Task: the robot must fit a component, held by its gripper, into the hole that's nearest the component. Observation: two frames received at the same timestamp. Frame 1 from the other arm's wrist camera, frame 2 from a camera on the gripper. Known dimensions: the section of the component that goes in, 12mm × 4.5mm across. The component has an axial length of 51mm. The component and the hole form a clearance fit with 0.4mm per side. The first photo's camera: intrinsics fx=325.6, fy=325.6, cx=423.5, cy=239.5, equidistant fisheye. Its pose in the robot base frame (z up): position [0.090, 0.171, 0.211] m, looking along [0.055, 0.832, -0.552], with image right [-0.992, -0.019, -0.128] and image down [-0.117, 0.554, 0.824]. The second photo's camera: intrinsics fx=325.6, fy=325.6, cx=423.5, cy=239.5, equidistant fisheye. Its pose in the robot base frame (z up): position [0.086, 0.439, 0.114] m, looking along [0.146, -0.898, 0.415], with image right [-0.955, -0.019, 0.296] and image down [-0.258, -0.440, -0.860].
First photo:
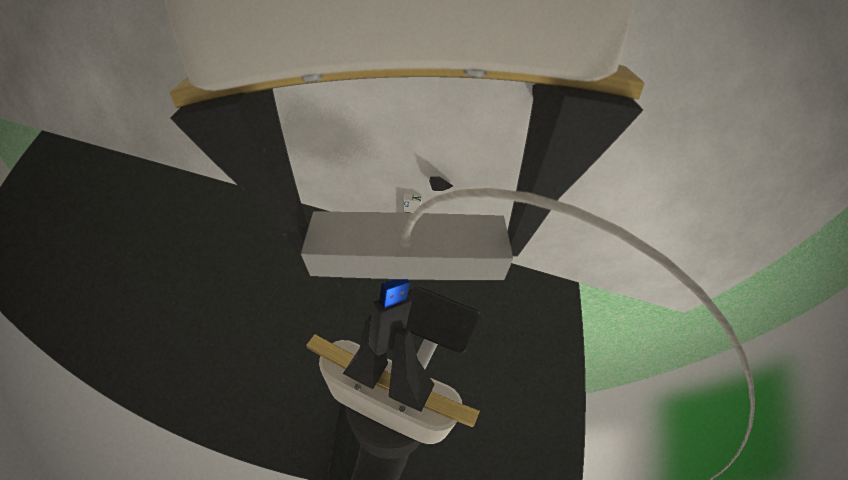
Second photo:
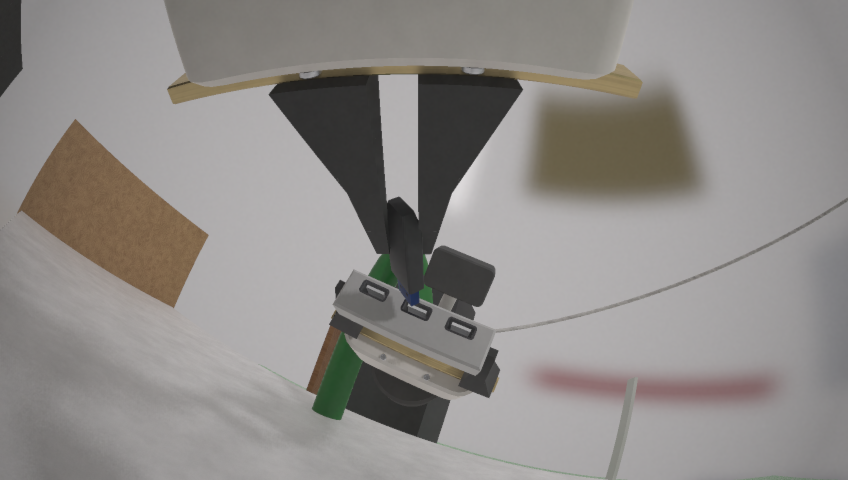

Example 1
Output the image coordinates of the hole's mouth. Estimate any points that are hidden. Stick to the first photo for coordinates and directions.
(406,267)

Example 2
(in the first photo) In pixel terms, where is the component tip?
(396,282)

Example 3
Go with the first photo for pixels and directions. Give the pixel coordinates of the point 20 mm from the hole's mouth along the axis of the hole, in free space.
(406,292)

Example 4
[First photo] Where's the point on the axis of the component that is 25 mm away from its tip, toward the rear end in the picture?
(389,318)

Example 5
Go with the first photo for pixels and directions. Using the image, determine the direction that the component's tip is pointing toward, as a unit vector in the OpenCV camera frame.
[0.18, -0.79, -0.59]

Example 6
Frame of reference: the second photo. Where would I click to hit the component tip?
(409,296)

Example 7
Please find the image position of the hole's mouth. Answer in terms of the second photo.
(416,309)

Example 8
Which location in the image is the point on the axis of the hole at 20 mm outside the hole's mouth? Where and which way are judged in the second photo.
(415,293)

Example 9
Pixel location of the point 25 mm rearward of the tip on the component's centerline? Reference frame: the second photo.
(405,258)

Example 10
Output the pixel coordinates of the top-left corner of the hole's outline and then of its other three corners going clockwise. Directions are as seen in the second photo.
(406,299), (430,309), (426,319), (402,308)

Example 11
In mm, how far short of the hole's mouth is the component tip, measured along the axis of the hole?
8 mm

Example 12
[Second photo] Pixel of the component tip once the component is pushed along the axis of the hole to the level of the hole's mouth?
(409,302)

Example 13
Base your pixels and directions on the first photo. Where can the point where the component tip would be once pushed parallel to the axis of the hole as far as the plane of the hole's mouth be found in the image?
(395,271)

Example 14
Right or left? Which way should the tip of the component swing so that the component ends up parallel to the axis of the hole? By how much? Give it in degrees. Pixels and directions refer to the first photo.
9.4° left

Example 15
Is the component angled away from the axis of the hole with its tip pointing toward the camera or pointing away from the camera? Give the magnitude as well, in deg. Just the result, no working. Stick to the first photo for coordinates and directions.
13.2° away

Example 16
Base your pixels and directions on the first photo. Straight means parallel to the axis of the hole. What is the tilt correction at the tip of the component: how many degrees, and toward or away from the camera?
13.2° toward the camera

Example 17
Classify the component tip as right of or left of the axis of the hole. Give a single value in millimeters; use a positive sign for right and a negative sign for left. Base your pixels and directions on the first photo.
-5

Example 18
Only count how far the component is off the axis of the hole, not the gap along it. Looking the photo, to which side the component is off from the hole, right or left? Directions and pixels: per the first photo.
Left

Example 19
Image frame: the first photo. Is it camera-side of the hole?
Yes.

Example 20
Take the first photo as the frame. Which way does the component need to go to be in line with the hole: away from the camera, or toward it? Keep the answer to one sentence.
It needs to go away from the camera.

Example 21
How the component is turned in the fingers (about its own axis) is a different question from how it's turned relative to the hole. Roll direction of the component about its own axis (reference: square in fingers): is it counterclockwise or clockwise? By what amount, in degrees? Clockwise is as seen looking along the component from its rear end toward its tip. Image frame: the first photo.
31.1° counterclockwise

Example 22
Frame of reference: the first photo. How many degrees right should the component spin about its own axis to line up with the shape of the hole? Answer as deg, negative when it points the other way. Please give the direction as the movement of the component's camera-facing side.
-34.0
